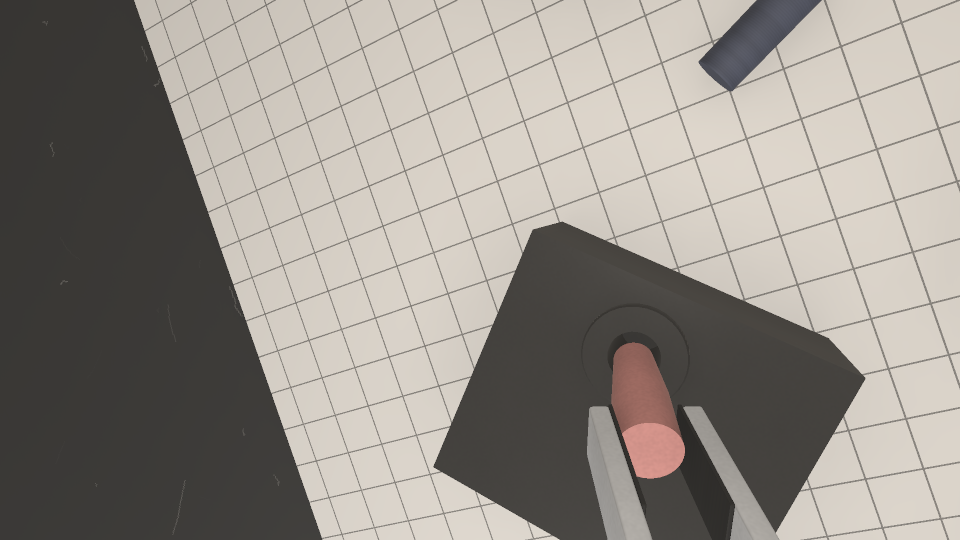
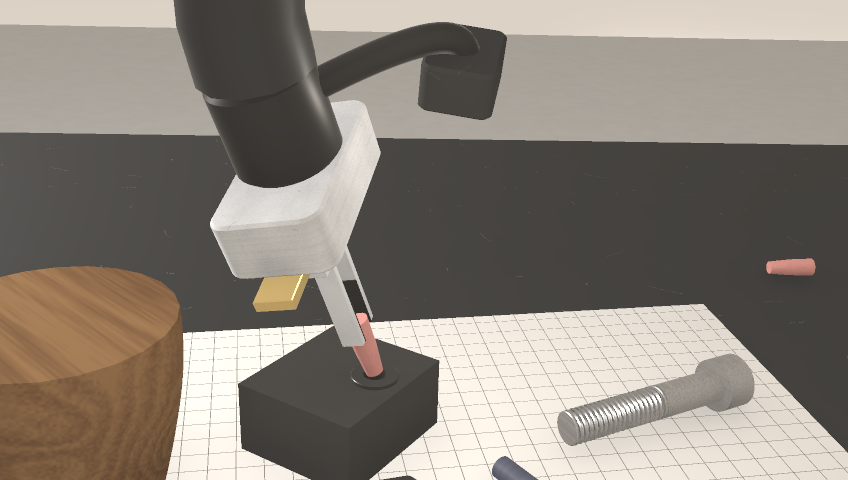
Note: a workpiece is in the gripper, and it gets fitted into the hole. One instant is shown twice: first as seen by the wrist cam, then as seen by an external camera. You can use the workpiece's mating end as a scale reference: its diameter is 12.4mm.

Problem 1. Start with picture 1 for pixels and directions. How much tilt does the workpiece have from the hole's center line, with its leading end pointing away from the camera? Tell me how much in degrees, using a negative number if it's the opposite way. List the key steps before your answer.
Leading end at (633, 359)
30 mm back along its center line: (647, 437)
If it were straight, that would be at (620, 398)
The difference has a component of 30.4 px farther from the camera
At about 4.79 px/mm, that's 30.4 / 4.79 = 6.3 mm
Its tail end leans asin(6.3 / 30) = 12° that way, so its leading end points closer to the camera
So: -12
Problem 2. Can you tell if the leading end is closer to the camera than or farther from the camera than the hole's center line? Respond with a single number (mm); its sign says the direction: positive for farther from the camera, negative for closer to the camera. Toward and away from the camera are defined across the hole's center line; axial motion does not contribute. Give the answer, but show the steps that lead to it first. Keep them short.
Picture 1: leading end at (633, 359), hole at (633, 357)
Picture 2: leading end at (374, 371), hole at (374, 373)
Let g be the gap along the axis, d the offset away from picture 1's camera, and s the offset to the right in picture 1
s ≈ 0.0 mm
In picture 1 it looks 0.5 mm out along the axis: 0.26 g + 0.96 d = 0.5
In picture 2 it looks 1.4 mm out along the axis: 0.86 g + 0.24 d - 0.44 s = 1.4
Solving: g = 1.6 mm, d = 0.1 mm
So: 0.1
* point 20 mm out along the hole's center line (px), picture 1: (626, 380)
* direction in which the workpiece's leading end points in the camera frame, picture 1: [0.14, -0.38, 0.92]
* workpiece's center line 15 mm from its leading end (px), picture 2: (366, 349)
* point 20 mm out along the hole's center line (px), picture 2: (375, 340)
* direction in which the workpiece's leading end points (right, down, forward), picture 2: [0.27, 0.84, 0.48]
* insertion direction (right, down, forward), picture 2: [-0.03, 0.92, 0.38]
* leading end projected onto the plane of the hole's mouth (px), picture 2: (374, 373)
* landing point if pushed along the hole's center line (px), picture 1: (633, 357)
